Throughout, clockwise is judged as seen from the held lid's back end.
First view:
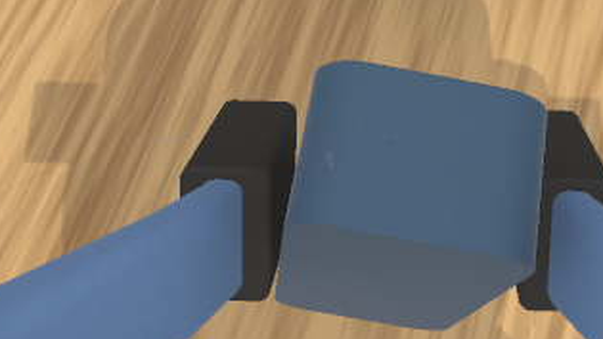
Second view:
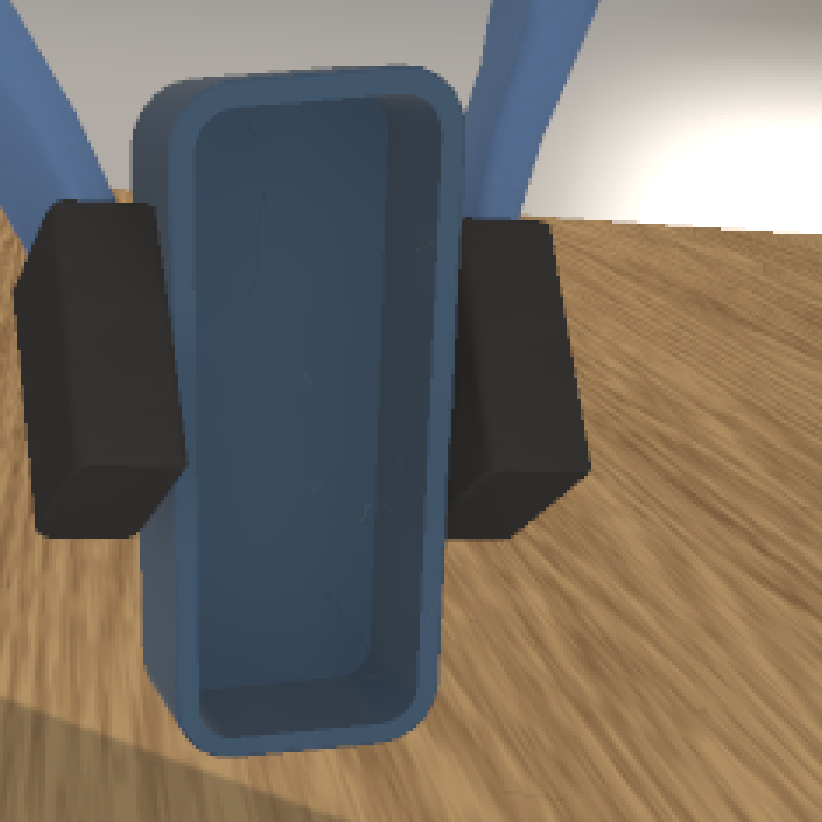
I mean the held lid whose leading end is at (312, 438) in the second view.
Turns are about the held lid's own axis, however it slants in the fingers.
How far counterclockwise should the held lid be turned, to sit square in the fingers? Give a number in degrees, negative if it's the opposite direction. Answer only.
7
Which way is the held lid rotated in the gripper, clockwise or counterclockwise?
Clockwise
